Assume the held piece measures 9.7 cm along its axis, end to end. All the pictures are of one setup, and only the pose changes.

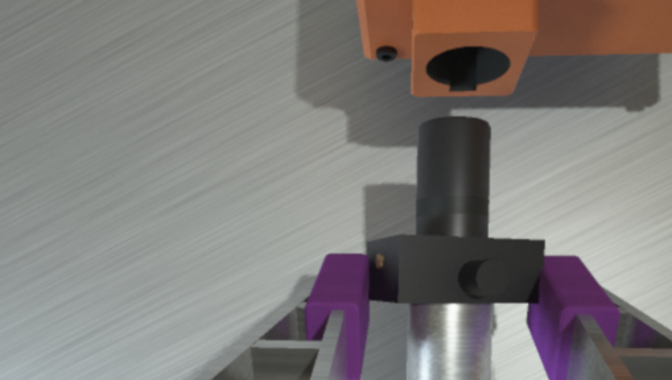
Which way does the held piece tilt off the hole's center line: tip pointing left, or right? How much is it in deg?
0°
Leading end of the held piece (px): (453, 126)
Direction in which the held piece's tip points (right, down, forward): [0.01, -1.00, -0.05]

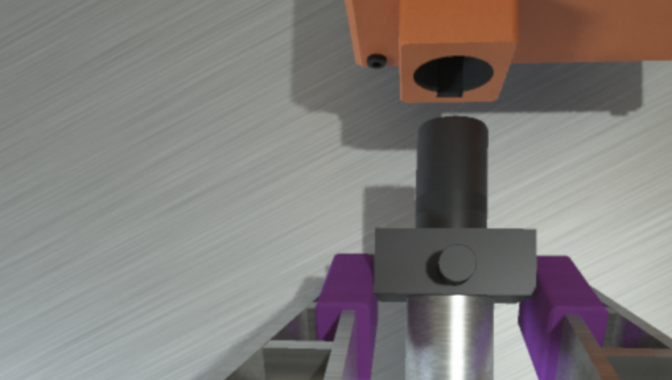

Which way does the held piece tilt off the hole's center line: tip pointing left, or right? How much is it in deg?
0°
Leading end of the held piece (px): (452, 129)
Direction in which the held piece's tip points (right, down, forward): [0.02, -1.00, 0.06]

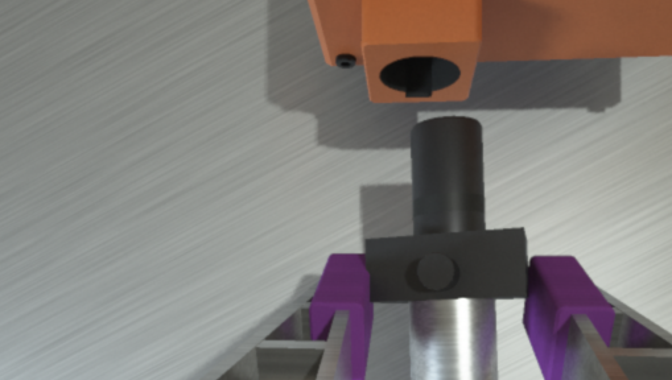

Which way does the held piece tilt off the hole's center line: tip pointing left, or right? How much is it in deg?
Left, 2°
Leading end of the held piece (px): (445, 127)
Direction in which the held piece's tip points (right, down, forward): [-0.03, -1.00, 0.01]

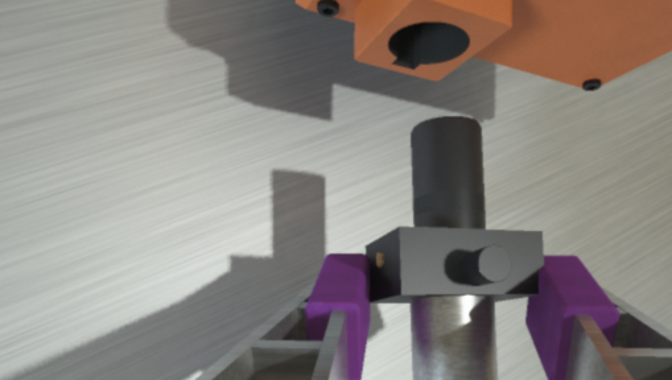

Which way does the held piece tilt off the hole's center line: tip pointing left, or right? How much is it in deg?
Left, 3°
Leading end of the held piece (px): (445, 129)
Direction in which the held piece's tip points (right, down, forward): [-0.03, -1.00, 0.06]
